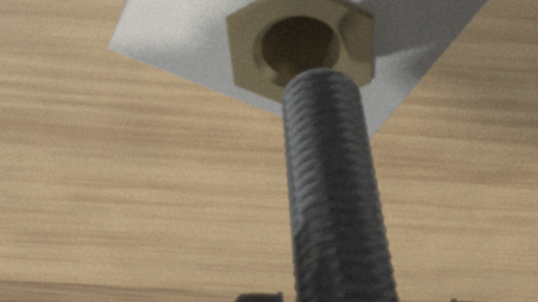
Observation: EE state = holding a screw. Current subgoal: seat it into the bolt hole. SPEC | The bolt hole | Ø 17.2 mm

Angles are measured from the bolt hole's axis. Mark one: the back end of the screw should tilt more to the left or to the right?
left
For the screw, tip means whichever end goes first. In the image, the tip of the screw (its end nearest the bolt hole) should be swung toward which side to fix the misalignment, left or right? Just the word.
right
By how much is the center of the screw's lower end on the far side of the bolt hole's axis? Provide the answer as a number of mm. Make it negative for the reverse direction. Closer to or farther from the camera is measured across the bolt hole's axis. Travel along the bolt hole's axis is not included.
0
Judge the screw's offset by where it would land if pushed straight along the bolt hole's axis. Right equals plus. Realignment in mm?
-4 mm
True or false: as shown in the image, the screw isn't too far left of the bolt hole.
True
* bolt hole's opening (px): (301, 54)
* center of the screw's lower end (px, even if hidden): (321, 97)
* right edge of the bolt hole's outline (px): (341, 54)
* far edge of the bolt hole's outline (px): (301, 84)
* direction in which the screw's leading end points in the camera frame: [-0.08, -0.70, 0.71]
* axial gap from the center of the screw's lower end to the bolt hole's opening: 14 mm
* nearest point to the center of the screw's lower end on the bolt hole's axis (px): (299, 98)
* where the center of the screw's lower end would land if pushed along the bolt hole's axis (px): (320, 53)
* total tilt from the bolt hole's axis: 4.8°
